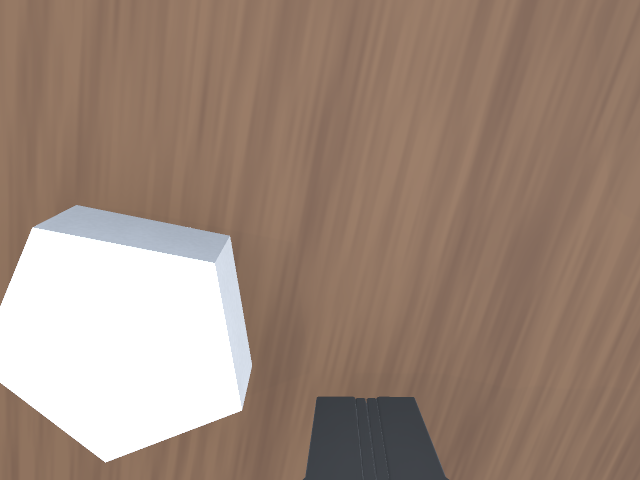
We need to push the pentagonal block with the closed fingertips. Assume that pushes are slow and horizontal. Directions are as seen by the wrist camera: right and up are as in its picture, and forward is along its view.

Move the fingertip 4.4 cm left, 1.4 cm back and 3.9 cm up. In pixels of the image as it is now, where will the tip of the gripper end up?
(139, 237)

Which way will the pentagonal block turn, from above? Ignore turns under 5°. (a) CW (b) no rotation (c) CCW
c
